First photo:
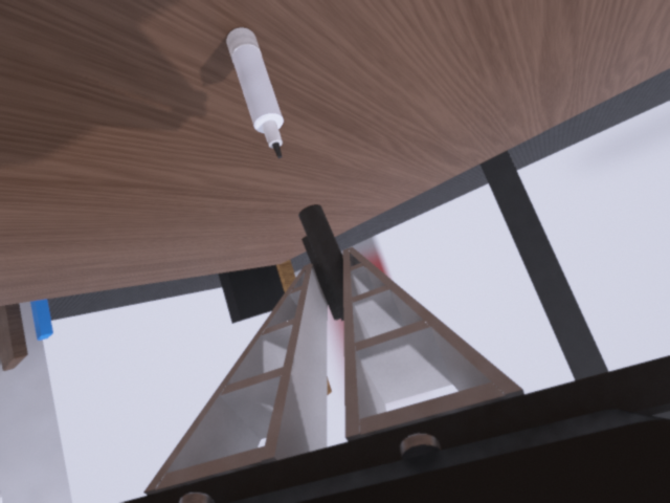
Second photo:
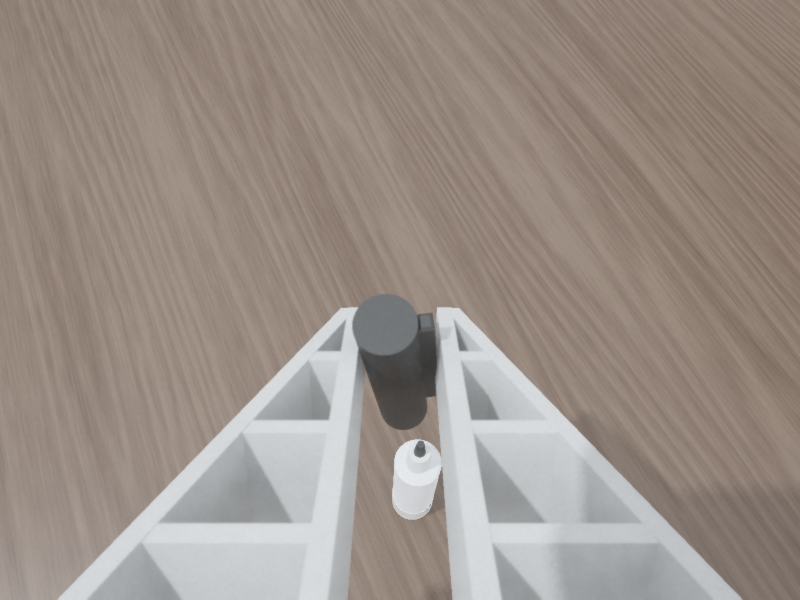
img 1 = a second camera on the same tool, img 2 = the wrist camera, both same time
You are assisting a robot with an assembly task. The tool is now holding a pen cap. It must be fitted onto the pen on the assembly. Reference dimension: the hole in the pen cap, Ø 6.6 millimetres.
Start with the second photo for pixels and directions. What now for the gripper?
Tilt the pen cap's rear end 5° right and 5° away from the camera, pivoting on its leading end. Shift the pen cap 4.6 mm right and 0.8 mm away from the camera. Then push it straight on.
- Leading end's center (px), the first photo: (309, 210)
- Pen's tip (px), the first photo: (279, 157)
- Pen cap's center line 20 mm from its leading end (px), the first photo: (329, 258)
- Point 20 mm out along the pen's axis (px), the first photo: (295, 203)
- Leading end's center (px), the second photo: (403, 407)
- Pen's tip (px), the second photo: (420, 444)
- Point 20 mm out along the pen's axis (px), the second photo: (425, 414)
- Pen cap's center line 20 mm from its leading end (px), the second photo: (396, 374)
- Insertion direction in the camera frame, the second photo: [-0.02, 0.49, 0.87]
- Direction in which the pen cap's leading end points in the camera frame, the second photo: [0.07, 0.43, 0.90]
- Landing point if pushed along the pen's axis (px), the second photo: (400, 445)
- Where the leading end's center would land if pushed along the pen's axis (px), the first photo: (290, 152)
